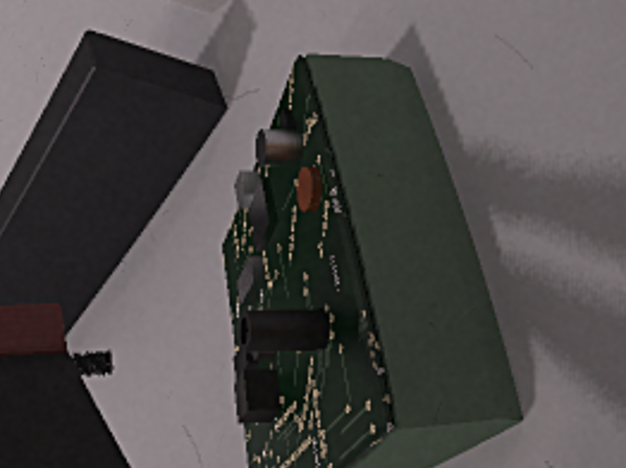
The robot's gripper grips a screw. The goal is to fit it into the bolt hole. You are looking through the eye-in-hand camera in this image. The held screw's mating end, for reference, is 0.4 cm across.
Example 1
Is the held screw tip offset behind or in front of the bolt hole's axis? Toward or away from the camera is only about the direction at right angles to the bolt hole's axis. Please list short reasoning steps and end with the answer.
Leading end at (111, 362), bolt hole at (243, 331)
Gap along the axis ≈ 22.9 mm
Pushed straight in, it lands at (260, 361)
Its miss has a component of 17.2 px toward the viewer
Scale that way ≈ 1.87 px/mm
Offset = 17.2 / 1.87 = 9.2 mm
Answer: In front
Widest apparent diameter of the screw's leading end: 27 px
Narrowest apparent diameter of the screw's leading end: 3 px
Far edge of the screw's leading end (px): (110, 362)
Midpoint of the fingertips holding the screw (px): (4, 360)
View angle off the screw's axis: 84°
